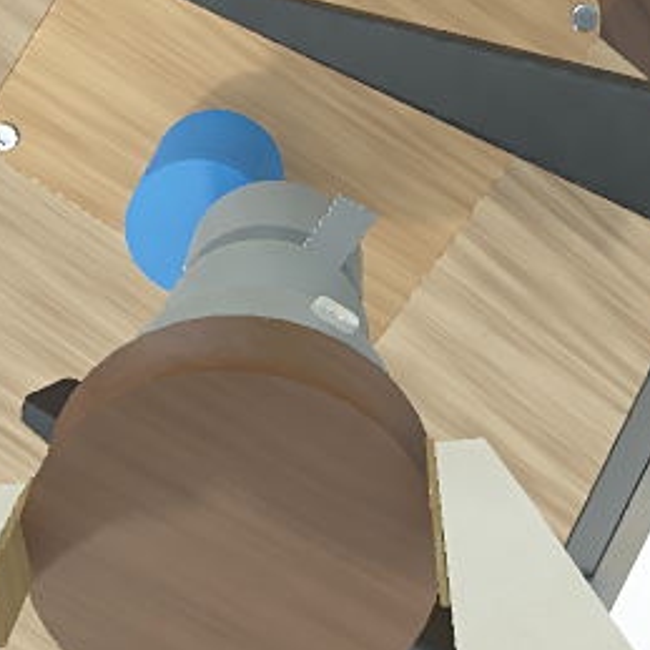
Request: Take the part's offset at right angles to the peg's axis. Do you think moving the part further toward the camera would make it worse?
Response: No
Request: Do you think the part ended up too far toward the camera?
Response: No
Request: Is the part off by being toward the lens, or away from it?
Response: Away from the lens, 1.7 mm.
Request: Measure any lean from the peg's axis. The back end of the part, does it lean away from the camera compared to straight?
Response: Yes
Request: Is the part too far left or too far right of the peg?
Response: right
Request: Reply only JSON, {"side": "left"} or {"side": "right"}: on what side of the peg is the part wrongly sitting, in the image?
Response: {"side": "right"}
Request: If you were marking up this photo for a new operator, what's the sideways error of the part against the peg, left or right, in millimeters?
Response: Right, 14.4 mm
